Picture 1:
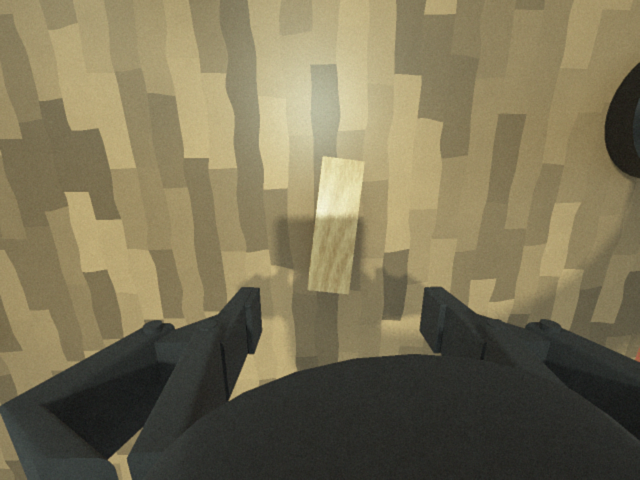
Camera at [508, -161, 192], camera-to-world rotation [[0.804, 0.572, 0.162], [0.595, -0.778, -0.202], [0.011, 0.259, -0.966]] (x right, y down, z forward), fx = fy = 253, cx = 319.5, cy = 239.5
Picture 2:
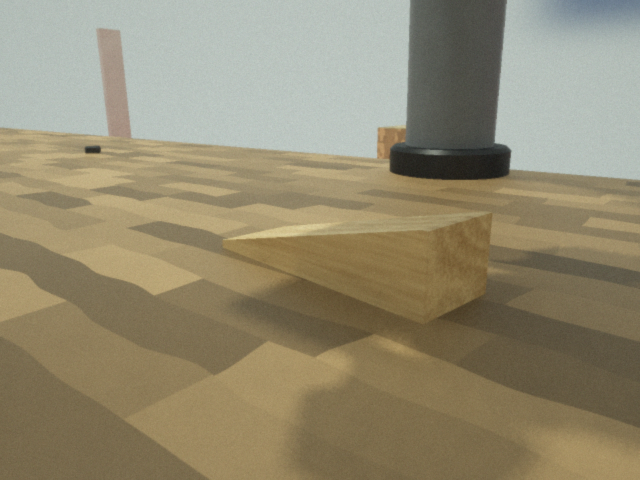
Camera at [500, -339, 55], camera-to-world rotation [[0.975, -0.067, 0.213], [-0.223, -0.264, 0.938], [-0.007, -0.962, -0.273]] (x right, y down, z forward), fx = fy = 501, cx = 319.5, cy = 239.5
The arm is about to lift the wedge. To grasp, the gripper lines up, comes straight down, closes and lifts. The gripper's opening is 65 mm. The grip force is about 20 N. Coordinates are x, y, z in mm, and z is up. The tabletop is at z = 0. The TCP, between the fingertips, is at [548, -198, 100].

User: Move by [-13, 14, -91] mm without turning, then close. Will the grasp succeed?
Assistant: Yes.

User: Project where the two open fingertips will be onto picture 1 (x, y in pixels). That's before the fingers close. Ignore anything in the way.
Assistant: [284, 220] and [372, 221]

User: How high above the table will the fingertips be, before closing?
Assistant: 10 mm

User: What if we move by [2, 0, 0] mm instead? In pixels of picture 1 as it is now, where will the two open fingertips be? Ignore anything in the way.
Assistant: [265, 311] and [424, 311]

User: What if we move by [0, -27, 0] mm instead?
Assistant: [226, 355] and [378, 355]
